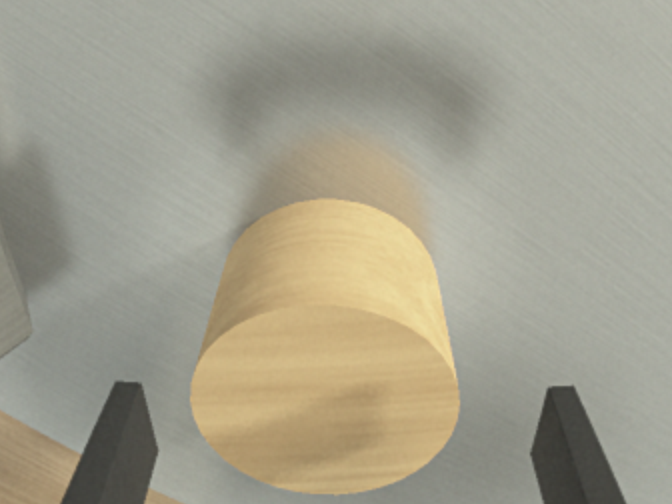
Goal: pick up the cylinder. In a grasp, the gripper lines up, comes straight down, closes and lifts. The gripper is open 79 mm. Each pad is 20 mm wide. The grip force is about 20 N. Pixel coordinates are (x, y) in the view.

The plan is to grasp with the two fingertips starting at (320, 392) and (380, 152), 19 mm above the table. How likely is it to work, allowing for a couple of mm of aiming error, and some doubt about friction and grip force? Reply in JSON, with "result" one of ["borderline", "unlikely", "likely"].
{"result": "unlikely"}
